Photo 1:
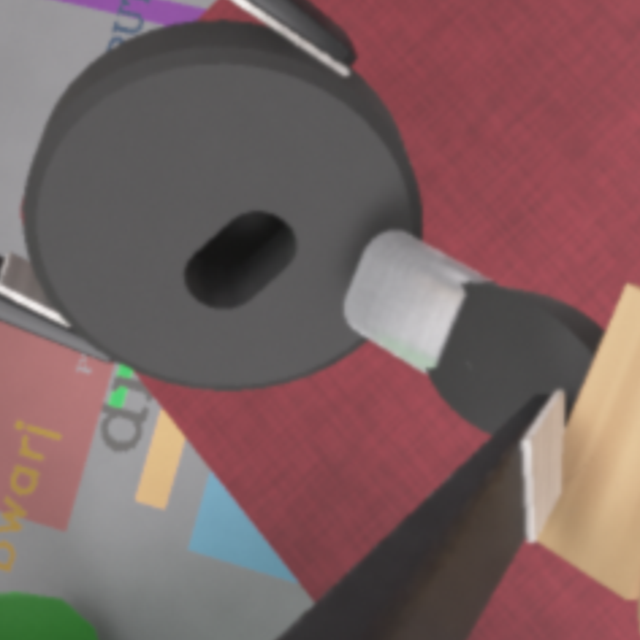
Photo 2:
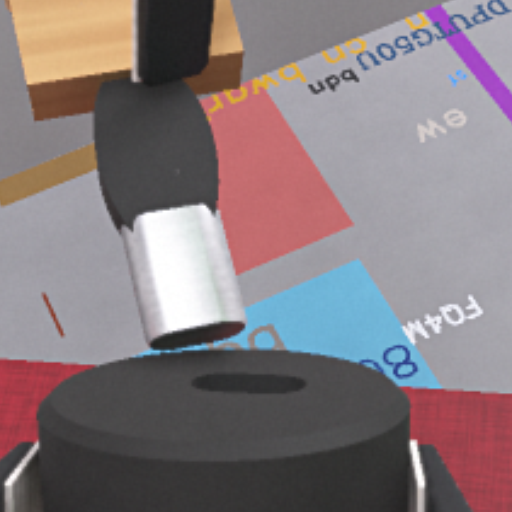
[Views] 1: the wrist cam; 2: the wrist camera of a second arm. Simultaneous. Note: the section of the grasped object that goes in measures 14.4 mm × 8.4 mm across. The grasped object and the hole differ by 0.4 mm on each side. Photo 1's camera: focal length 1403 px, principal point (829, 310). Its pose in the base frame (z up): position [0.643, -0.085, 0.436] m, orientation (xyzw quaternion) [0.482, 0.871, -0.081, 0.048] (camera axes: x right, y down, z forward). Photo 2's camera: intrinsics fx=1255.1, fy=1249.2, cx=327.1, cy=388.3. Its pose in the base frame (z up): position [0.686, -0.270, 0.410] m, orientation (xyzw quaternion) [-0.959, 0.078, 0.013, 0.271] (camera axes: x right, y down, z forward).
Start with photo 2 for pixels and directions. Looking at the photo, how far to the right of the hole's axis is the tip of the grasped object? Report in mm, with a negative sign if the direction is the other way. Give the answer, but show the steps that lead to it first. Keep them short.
Leading end at (197, 335), hole at (248, 383)
Gap along the axis ≈ 2.9 mm
Pushed straight in, it lands at (198, 355)
Its miss has a component of 49.7 px to the left
Scale that way ≈ 7.49 px/mm
Offset = 49.7 / 7.49 = 6.6 mm
Answer: -6.6

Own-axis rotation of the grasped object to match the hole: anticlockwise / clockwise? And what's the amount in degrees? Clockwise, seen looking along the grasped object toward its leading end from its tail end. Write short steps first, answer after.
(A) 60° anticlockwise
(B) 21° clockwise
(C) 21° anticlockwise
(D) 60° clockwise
Across its leading end, its midline runs from (149, 345) to (245, 326)
Matched to the hole, that would run from (153, 350) to (242, 321)
So it's rolled about 21° anticlockwise
Answer: B

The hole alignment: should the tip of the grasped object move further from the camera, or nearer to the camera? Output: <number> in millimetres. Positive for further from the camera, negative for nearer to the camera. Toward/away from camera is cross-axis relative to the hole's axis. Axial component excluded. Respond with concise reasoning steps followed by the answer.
Photo 2: leading end at (197, 335), hole at (248, 383)
Photo 1: leading end at (377, 279), hole at (240, 260)
Let g be the gap along the axis, d the offset away from photo 2's camera, and s the offset to the right in photo 2
s ≈ -6.6 mm
In photo 2 it looks 6.7 mm out along the axis: 0.96 g + 0.26 d + 0.01 s = 6.7
In photo 1 it looks 16.4 mm across the axis (right is positive): 0.87 d - 0.49 s = 16.4
Solving: g = 2.9 mm, d = 15.1 mm
Answer: -15.1

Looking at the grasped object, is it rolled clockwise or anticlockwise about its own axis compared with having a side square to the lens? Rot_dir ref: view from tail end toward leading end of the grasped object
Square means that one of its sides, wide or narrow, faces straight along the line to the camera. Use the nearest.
Anticlockwise

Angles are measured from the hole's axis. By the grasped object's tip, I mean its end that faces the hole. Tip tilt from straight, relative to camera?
32° toward the camera.

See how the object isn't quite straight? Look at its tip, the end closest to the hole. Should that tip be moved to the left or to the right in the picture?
Left

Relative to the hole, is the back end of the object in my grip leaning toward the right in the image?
No

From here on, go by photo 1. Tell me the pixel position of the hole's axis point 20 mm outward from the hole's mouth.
(242, 325)

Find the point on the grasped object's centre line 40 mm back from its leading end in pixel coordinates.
(600, 409)

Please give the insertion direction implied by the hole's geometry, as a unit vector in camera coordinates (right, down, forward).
[-0.36, -0.41, 0.84]

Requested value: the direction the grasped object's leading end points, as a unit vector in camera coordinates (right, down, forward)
[-0.80, -0.40, 0.45]

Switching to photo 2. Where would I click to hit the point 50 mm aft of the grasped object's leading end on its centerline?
(124, 29)

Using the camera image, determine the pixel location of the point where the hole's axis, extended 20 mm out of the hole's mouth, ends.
(246, 228)

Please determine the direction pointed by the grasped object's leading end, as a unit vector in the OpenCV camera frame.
[0.25, 0.93, -0.26]

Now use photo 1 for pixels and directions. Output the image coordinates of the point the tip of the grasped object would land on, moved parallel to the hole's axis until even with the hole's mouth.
(375, 270)

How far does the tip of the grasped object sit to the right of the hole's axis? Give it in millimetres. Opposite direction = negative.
16.1

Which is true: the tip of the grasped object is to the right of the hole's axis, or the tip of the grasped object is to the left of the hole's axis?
Right

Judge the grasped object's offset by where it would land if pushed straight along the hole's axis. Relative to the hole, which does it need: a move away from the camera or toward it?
toward
